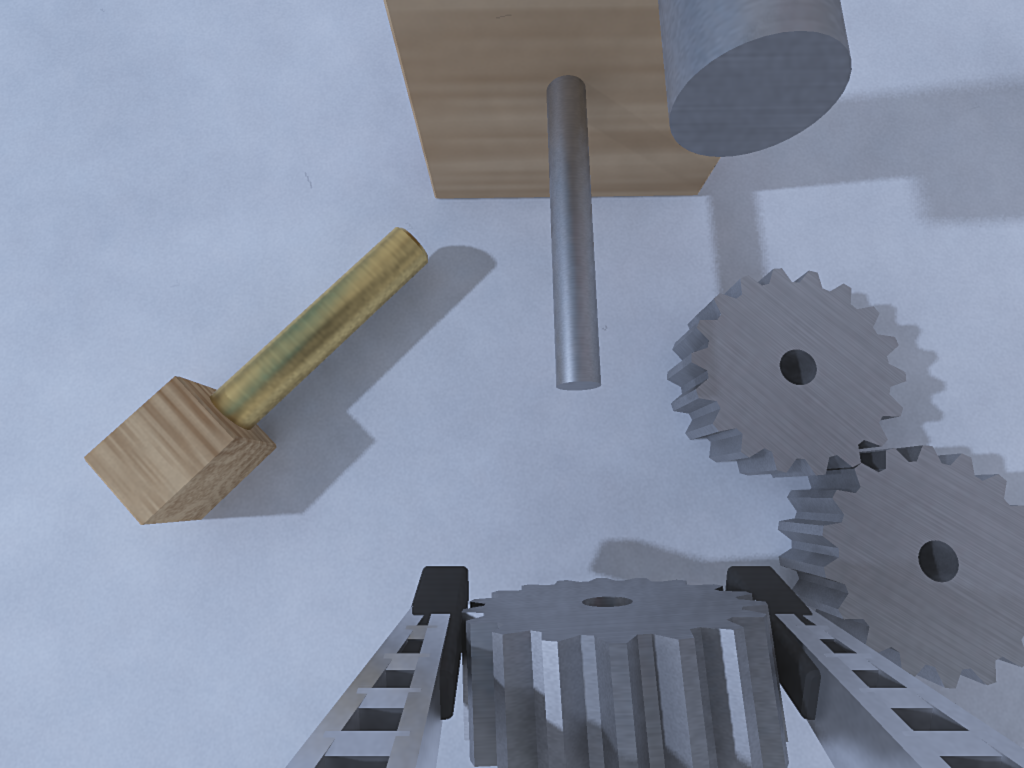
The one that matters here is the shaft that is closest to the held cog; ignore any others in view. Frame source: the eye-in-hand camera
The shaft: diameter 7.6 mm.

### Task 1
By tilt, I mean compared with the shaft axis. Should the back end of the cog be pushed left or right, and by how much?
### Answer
Left, 2.1°

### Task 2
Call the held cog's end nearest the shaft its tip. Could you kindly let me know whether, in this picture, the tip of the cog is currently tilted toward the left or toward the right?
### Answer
The tip is tilted toward the left.

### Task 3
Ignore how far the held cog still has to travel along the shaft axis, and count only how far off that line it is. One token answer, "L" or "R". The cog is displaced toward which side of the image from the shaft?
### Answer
R

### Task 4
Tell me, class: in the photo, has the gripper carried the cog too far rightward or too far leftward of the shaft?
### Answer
It has carried it too far rightward.
